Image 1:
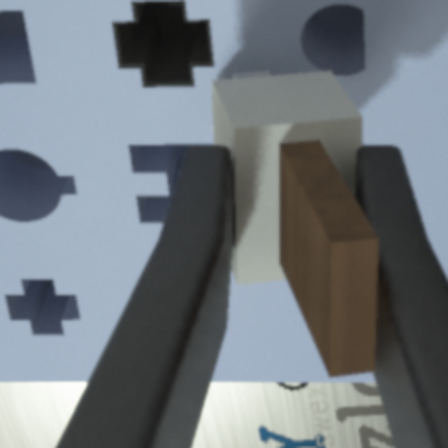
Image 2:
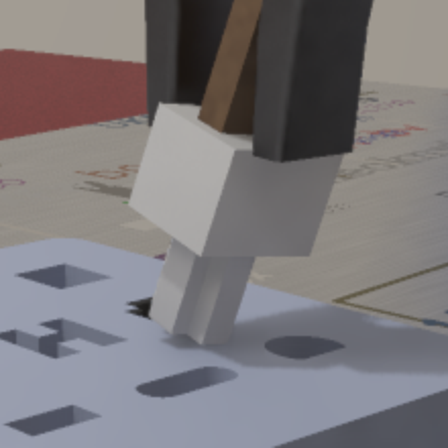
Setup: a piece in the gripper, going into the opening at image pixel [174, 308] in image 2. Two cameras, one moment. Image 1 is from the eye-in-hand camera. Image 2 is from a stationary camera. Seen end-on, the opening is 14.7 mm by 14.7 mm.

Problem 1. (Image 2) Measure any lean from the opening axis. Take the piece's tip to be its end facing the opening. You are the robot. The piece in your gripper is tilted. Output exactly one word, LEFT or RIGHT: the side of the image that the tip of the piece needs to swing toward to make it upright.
RIGHT
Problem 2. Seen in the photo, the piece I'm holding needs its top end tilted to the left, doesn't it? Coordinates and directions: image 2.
Yes
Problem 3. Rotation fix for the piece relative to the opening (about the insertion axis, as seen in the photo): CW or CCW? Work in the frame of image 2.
CCW
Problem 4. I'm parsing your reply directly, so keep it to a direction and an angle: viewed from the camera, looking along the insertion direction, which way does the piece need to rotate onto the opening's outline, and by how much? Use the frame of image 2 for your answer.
counterclockwise 4°
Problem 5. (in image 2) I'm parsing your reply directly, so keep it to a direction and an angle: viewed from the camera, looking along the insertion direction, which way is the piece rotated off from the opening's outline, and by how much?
clockwise 4°
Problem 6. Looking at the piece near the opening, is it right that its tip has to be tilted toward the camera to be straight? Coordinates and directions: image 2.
Yes
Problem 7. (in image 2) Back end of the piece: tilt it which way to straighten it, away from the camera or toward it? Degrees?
Away from the camera, 7°
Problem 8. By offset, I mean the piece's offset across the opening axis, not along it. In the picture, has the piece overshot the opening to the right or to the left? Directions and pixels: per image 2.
It has overshot to the right.
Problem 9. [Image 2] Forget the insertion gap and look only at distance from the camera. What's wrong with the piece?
Too close to the camera.
